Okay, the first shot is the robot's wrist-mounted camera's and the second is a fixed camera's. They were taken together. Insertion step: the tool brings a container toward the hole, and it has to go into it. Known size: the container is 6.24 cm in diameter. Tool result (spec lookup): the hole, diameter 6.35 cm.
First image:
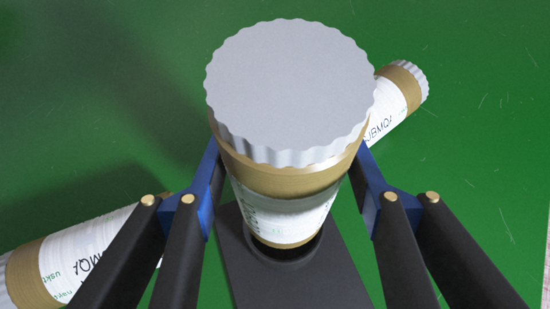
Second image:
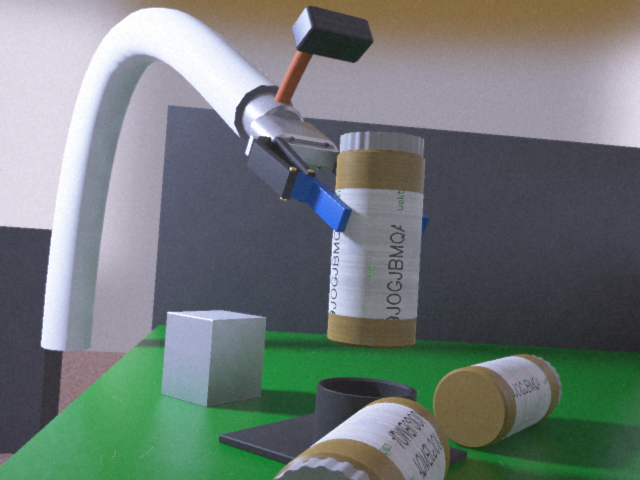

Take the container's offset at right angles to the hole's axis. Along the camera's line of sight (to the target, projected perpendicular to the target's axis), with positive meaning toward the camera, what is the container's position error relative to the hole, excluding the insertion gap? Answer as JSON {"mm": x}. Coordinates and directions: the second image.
{"mm": 2}
